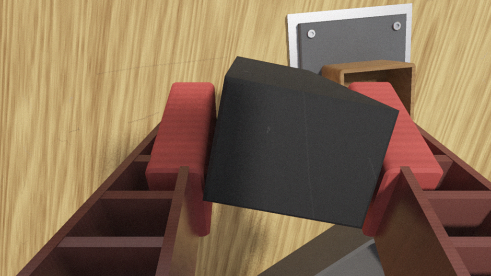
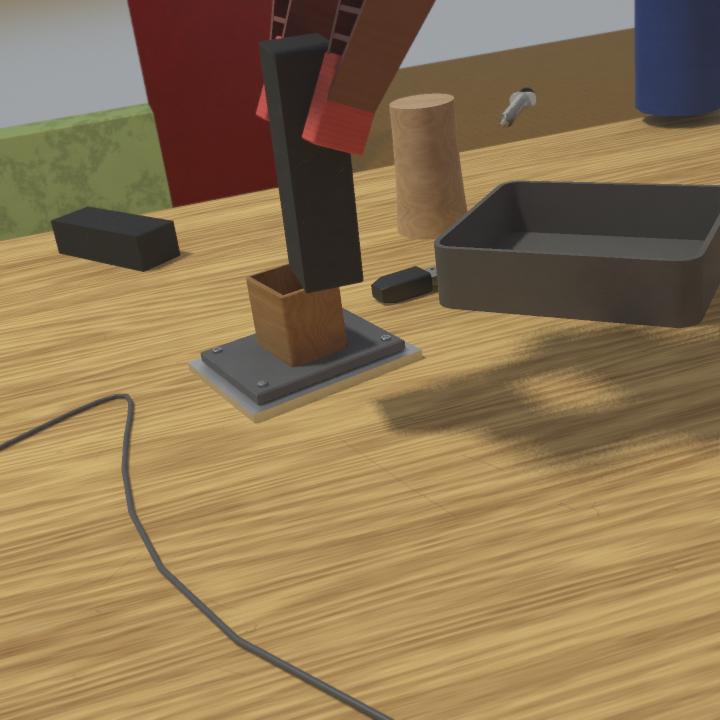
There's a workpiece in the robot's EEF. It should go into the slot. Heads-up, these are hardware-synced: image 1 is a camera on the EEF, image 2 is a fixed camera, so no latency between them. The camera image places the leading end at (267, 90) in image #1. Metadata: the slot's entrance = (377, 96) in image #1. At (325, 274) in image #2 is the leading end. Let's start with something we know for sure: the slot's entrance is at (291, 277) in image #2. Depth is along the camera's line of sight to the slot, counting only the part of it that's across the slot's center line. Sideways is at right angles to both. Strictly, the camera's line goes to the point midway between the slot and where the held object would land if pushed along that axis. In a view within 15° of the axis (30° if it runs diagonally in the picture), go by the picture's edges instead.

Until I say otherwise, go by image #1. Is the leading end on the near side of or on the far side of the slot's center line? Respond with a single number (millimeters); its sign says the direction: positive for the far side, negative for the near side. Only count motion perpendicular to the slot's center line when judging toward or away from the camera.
-47
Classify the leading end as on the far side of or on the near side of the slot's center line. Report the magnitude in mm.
47 mm to the near side
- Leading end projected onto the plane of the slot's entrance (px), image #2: (332, 319)
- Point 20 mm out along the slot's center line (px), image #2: (283, 229)
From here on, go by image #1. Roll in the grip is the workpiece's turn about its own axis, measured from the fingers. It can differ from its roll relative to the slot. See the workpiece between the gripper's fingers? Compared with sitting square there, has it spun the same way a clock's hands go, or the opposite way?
It has spun the same way as a clock's hands, by 11°.
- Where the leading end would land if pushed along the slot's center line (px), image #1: (262, 85)
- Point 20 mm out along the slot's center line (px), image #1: (399, 104)
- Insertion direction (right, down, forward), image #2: [0.12, 0.90, 0.43]
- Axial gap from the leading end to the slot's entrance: 17 mm
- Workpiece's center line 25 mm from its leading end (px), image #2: (317, 206)
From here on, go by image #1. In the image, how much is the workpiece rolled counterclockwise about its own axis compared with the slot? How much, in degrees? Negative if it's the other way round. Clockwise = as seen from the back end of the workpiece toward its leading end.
-16
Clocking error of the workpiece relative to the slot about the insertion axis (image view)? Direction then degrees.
CW 16 deg
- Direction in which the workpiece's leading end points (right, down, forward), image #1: [0.00, -0.26, 0.96]
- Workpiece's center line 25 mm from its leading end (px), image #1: (272, 101)
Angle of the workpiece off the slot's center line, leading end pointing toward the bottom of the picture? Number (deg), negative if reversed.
-1
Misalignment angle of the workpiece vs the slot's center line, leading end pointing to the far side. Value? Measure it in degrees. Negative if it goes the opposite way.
2
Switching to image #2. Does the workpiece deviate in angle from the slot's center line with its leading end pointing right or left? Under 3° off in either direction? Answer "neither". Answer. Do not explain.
neither
